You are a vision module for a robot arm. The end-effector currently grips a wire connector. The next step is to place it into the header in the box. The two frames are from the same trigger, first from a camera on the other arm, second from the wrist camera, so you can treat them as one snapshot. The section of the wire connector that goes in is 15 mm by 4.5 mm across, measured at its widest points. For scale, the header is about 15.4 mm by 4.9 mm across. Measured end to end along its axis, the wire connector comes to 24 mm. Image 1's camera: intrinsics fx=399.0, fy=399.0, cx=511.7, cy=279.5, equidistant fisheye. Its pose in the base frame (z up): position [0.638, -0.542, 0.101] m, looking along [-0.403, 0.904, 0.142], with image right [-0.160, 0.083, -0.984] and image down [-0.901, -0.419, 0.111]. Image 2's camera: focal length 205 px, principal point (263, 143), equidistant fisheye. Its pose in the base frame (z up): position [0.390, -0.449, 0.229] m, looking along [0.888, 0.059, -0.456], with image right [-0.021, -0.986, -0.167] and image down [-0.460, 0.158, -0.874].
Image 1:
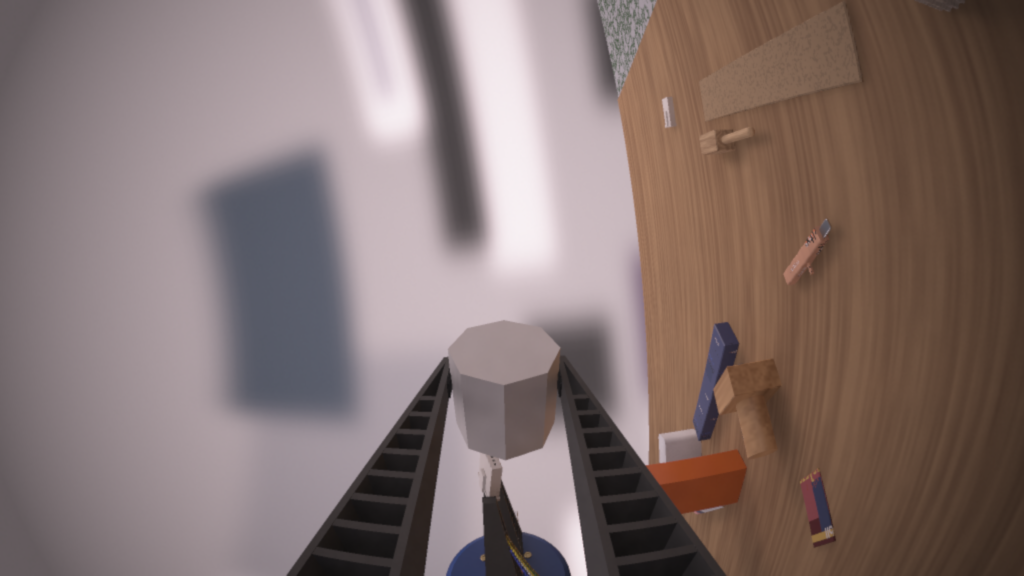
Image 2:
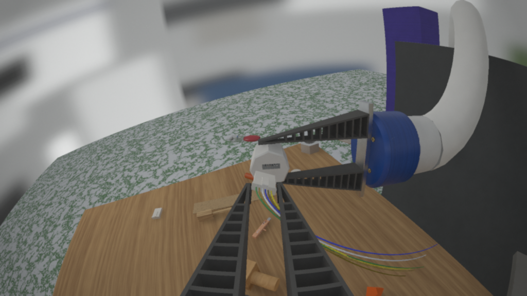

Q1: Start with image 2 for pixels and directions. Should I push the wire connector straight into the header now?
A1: No. Swing the wire connector's back end 5° away from the camera, pivoting on its tip. Roll it 19° counterclockwise, as seen from its back end. Move the wire connector 5.5 mm right and 2.5 mm away from the camera. Then guide it straight in.
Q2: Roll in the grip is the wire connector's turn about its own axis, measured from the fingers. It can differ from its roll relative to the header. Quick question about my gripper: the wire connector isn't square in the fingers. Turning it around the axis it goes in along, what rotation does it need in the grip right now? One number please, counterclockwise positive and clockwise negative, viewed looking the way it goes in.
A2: 17°
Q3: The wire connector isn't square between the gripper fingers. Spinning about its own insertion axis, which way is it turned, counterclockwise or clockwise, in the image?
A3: clockwise
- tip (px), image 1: (491, 455)
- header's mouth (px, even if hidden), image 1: (496, 428)
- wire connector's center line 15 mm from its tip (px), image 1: (489, 476)
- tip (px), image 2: (264, 175)
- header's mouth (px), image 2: (271, 166)
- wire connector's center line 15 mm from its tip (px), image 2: (264, 183)
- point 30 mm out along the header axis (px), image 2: (272, 183)
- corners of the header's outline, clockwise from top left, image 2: (262, 164), (280, 163), (280, 168), (262, 169)
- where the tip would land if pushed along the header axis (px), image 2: (264, 164)
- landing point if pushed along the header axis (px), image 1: (489, 417)
